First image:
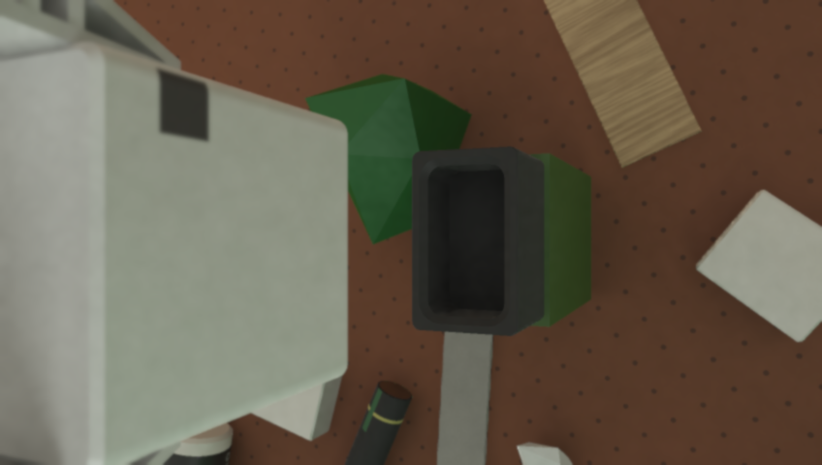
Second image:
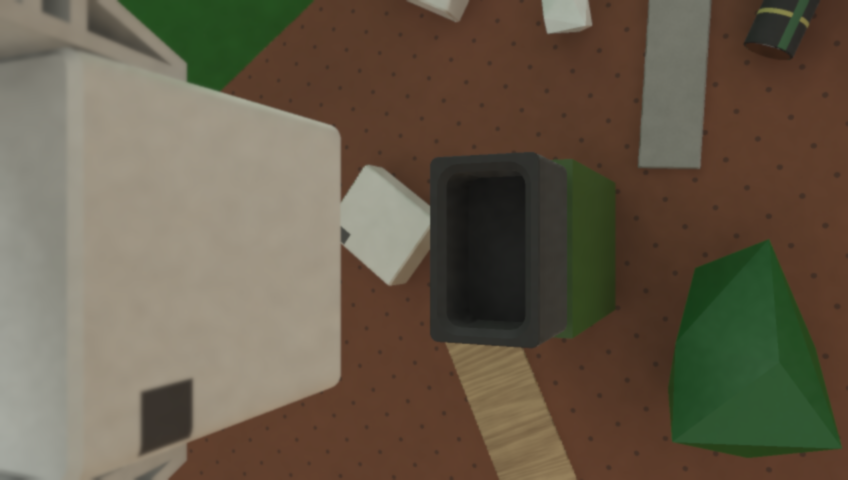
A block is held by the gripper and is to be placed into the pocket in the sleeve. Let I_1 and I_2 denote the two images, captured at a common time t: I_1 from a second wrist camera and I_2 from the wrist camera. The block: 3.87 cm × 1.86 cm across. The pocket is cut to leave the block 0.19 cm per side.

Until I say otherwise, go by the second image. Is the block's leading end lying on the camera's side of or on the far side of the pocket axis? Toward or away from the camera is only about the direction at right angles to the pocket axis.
far side
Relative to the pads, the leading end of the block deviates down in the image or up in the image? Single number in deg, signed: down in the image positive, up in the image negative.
0
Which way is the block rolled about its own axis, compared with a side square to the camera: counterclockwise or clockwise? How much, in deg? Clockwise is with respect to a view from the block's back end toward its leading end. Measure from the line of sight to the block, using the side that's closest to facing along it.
2° clockwise
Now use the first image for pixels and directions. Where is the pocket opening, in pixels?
(462, 241)
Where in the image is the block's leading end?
(298, 248)
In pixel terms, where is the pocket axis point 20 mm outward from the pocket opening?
(436, 241)
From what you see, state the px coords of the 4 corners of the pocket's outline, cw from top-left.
(425, 165), (502, 162), (502, 320), (425, 315)
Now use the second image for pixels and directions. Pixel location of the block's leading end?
(291, 255)
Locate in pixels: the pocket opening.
(482, 249)
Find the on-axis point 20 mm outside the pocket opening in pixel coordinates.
(455, 250)
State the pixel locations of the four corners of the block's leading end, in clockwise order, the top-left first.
(246, 138), (338, 131), (338, 381), (246, 372)
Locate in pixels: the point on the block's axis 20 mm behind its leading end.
(197, 259)
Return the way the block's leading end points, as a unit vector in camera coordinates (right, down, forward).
[0.41, 0.00, 0.91]
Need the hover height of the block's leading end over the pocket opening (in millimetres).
84.1
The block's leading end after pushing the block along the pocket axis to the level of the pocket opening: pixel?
(475, 249)
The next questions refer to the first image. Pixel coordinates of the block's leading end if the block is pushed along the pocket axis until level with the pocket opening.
(469, 241)
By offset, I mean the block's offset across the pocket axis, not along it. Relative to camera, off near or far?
Near
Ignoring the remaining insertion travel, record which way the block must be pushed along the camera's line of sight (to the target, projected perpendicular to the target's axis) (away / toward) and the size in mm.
Away, 1.9 mm
